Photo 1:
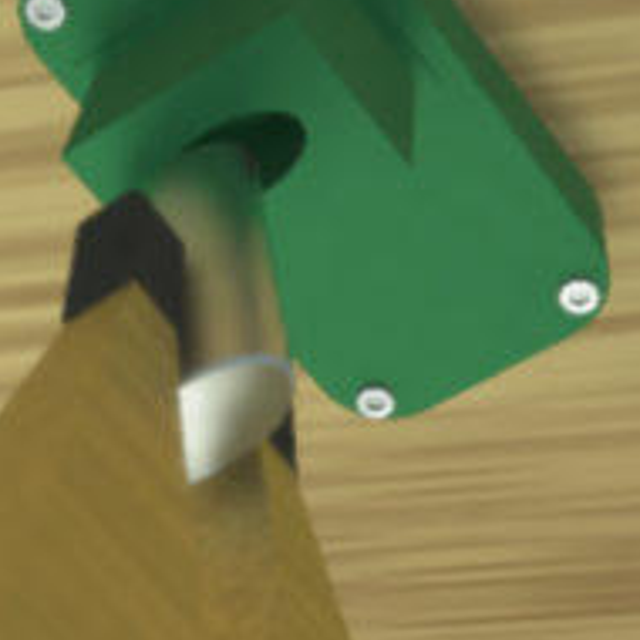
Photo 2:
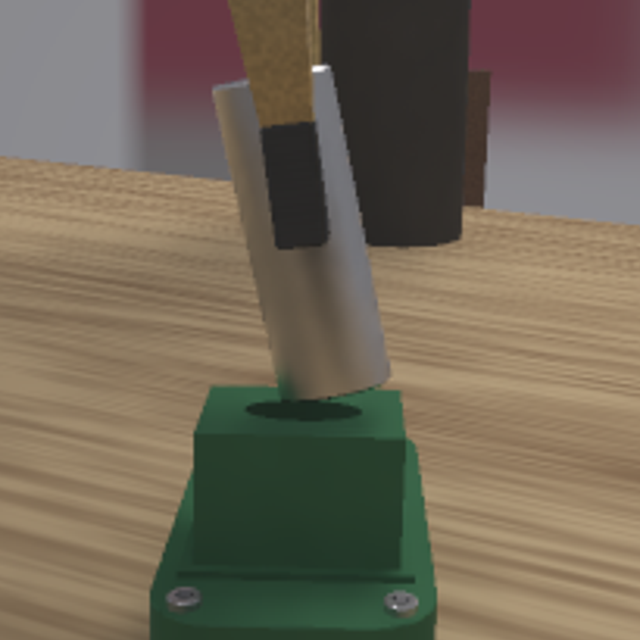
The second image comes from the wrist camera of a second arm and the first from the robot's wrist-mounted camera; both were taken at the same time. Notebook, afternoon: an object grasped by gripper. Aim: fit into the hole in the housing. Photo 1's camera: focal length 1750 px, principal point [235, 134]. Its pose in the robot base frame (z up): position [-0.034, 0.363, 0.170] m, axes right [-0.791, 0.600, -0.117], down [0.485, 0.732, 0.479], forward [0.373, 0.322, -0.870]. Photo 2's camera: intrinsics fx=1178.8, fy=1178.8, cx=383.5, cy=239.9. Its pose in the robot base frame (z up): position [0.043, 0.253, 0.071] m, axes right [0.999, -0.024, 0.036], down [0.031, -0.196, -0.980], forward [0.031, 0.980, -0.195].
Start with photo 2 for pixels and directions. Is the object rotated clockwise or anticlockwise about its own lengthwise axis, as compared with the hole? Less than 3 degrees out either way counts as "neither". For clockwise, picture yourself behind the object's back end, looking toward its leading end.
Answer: neither
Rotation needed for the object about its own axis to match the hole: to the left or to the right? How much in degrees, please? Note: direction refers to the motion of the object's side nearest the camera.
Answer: 1 degree right
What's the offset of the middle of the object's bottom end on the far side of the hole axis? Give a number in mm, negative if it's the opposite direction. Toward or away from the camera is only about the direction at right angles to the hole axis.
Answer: -1.3
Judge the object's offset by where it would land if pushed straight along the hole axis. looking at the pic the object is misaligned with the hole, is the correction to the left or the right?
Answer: to the left
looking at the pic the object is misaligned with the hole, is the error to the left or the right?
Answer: to the right
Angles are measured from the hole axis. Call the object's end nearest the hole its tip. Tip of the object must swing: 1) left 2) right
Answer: 1
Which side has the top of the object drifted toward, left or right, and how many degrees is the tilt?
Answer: Left, 13°
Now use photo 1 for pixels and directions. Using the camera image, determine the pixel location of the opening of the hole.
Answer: [233, 163]
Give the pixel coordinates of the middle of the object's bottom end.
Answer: [184, 196]
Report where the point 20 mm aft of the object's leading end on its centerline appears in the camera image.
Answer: [190, 277]
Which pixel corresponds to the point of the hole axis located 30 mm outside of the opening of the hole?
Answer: [194, 325]
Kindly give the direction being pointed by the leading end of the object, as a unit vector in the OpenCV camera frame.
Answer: [-0.06, -0.35, 0.93]
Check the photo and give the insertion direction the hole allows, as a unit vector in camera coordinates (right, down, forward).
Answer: [0.12, -0.48, 0.87]
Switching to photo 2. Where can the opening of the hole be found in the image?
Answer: [303, 410]
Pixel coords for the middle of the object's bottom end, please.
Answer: [336, 389]
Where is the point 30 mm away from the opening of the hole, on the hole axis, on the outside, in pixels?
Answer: [308, 217]
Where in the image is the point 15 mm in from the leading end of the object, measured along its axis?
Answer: [316, 295]
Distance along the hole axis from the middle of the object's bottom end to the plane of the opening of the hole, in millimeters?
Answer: 3.9 mm
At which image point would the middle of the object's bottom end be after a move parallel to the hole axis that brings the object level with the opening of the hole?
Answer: [335, 413]
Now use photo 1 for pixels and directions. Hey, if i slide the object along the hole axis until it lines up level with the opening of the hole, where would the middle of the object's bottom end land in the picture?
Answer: [189, 177]
